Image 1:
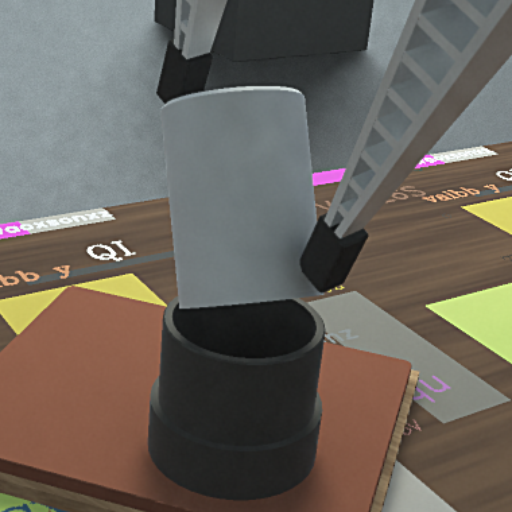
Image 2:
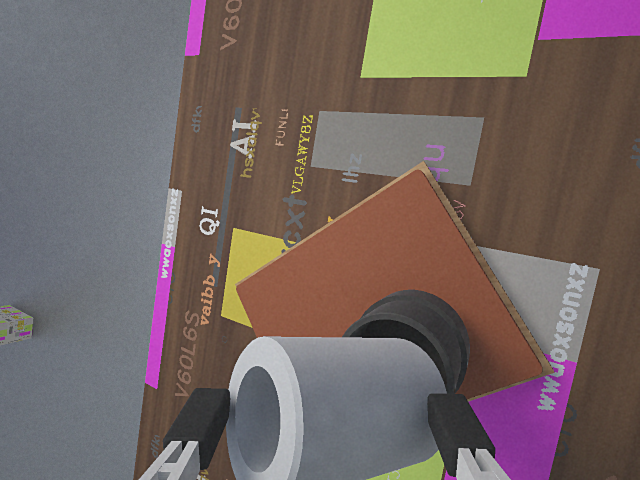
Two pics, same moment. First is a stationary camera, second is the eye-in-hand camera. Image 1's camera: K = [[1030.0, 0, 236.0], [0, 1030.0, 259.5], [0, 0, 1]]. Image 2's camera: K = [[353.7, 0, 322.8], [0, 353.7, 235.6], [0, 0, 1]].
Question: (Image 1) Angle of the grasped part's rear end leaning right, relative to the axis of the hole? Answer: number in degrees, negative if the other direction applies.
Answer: -11
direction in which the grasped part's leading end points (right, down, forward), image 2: [0.79, 0.18, 0.59]
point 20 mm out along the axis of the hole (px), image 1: (251, 246)
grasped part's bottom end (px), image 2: (398, 397)
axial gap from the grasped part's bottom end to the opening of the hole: 8.5 mm
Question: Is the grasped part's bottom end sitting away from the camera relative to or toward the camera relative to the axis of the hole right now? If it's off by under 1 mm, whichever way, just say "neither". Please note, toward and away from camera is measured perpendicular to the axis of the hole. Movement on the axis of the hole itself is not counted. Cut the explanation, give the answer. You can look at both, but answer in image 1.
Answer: toward
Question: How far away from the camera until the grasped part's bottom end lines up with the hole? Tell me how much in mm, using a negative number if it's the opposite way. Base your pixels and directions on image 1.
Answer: 5.8
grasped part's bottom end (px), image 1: (251, 301)
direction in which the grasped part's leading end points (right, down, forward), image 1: [0.10, 1.00, -0.02]
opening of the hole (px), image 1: (244, 319)
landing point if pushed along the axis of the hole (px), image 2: (405, 386)
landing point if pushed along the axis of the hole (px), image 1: (248, 332)
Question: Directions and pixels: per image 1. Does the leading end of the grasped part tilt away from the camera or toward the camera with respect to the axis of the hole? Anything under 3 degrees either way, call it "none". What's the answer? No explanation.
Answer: toward
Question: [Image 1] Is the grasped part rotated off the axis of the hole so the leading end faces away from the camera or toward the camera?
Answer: toward
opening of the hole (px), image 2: (390, 373)
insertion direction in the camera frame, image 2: [0.44, -0.01, 0.90]
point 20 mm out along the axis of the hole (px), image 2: (370, 399)
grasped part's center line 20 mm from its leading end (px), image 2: (349, 403)
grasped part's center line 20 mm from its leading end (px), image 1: (243, 217)
